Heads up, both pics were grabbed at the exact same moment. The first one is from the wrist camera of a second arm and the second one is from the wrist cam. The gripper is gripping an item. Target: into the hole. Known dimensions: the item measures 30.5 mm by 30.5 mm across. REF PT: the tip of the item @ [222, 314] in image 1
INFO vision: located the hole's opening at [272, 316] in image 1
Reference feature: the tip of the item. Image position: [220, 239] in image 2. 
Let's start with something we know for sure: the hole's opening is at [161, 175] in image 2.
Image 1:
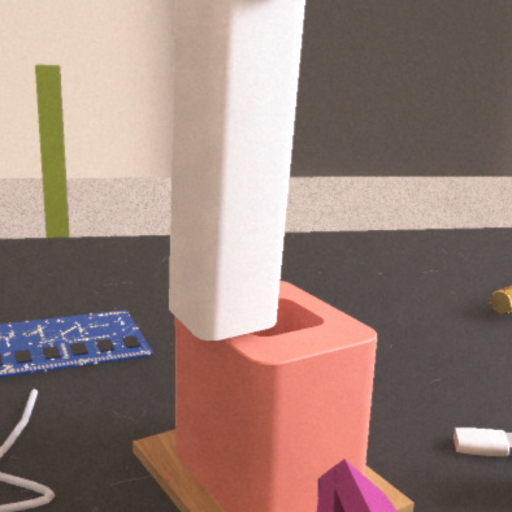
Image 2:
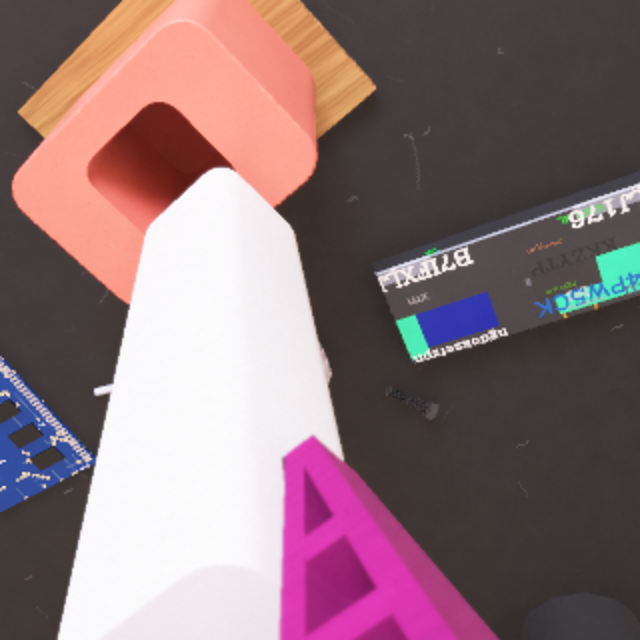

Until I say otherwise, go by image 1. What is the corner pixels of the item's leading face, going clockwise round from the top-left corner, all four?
[163, 303], [238, 288], [282, 324], [202, 343]

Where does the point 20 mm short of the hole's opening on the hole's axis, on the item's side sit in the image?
[274, 264]

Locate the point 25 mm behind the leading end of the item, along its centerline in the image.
[225, 248]

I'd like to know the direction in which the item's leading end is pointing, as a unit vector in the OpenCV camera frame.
[-0.09, 0.90, 0.42]

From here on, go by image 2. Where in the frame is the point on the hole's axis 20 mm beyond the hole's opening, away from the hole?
[148, 207]

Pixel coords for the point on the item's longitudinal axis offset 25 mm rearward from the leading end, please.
[220, 282]

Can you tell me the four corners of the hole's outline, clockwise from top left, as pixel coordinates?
[76, 171], [159, 91], [247, 179], [163, 252]

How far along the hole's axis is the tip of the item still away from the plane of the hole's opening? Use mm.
5.0 mm

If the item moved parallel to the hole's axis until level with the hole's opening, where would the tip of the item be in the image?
[222, 231]

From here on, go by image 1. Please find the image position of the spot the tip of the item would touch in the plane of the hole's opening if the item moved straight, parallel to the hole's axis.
[221, 327]

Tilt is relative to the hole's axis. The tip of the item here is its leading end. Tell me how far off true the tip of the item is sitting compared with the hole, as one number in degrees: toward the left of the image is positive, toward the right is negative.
2.2°

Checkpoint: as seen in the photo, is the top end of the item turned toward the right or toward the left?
right

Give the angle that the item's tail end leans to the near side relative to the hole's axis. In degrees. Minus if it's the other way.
5.9

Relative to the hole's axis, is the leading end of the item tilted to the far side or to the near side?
Far side

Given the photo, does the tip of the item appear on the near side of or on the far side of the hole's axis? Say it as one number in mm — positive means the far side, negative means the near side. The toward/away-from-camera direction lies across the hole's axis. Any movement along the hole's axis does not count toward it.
-11.7
